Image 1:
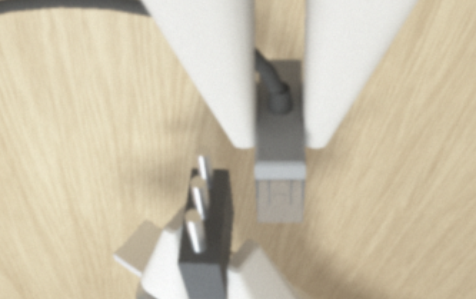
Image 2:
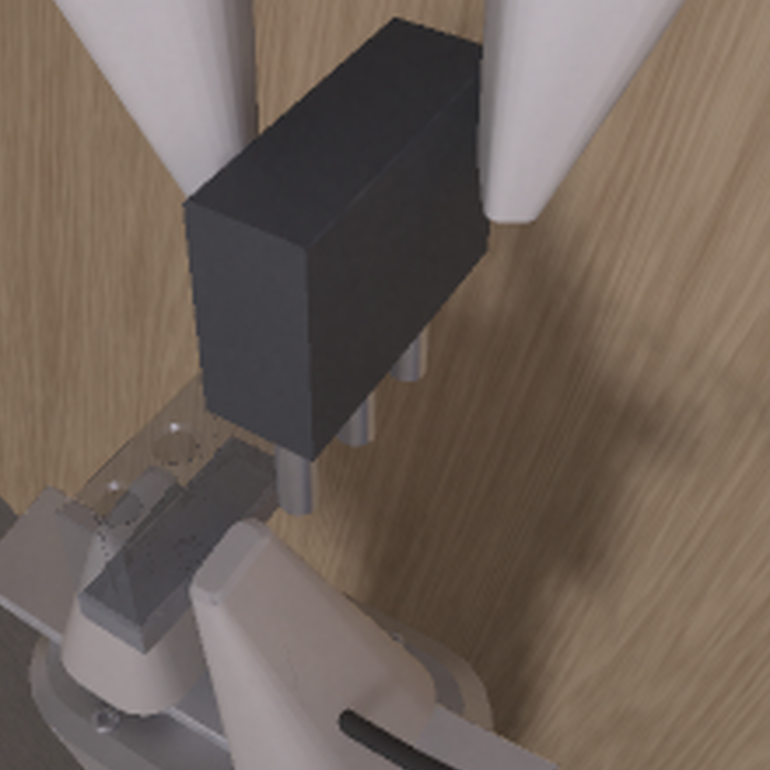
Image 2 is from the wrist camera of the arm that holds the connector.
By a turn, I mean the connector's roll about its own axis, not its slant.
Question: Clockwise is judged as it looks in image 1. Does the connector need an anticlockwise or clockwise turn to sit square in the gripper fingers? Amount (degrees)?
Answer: clockwise, 31°
